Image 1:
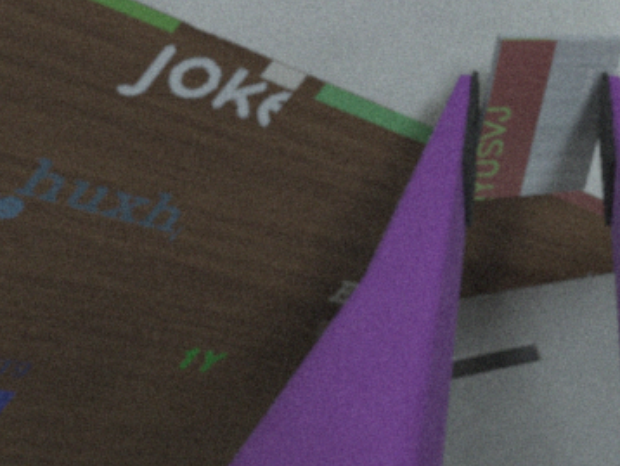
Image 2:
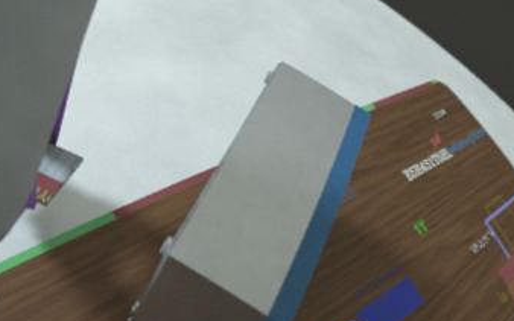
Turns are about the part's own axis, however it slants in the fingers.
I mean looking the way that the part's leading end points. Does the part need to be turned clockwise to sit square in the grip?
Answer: yes
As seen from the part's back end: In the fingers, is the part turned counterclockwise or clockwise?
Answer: counterclockwise
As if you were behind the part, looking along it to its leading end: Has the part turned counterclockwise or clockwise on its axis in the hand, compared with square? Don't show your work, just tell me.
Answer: counterclockwise
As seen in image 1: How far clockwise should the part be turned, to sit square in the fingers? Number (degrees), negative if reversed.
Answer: 24
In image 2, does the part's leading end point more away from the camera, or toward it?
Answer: toward
